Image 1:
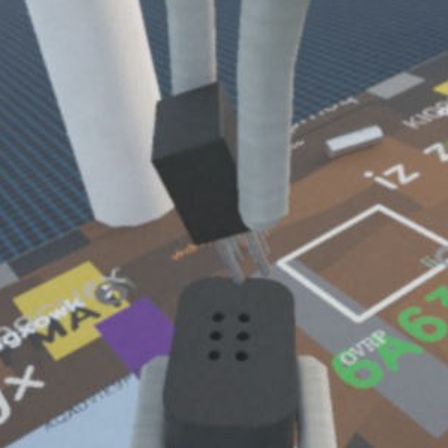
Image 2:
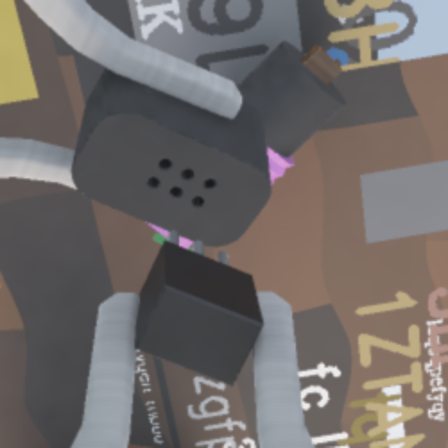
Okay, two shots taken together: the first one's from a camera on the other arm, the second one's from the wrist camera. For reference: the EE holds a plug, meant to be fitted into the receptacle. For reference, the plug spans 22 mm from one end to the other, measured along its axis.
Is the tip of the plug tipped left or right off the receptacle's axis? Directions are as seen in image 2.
Left
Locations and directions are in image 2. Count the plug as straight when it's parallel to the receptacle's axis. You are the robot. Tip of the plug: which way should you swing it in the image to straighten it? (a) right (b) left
a
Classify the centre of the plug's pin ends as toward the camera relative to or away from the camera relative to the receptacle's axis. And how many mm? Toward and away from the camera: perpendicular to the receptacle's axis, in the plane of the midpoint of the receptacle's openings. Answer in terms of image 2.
3.9 mm away
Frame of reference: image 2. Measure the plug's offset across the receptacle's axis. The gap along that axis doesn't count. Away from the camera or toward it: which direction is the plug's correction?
Toward the camera.
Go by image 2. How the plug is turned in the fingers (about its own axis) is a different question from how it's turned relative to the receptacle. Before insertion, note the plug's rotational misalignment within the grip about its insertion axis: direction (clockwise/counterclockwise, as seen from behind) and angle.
Clockwise, 24.7°
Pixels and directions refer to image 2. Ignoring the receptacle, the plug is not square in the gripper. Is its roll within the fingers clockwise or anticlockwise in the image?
Clockwise
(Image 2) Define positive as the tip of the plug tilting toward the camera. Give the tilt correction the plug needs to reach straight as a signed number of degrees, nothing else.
19.5
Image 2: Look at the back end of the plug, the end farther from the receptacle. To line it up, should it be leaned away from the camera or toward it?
Away
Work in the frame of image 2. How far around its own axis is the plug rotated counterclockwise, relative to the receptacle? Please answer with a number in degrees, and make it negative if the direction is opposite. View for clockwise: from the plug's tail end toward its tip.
+4.1
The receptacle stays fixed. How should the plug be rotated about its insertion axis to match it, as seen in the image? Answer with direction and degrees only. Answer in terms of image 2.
clockwise 4.1 degrees
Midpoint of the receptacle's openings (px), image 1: (229, 335)
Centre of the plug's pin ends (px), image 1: (251, 256)
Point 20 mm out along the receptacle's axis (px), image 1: (226, 207)
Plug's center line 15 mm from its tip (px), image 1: (209, 165)
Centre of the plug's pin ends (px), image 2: (192, 256)
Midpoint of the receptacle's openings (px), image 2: (181, 183)
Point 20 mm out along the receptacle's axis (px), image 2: (177, 286)
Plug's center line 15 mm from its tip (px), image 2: (196, 308)
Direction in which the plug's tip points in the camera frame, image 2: [-0.04, -0.21, 0.98]
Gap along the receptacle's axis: 10.5 mm
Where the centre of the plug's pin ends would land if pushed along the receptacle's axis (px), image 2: (193, 206)
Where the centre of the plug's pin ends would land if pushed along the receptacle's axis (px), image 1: (251, 318)
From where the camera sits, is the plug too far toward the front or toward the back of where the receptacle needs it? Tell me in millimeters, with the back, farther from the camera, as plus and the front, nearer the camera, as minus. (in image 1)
+3.2 mm
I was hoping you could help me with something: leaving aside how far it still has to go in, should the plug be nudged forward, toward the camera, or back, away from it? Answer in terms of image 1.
forward
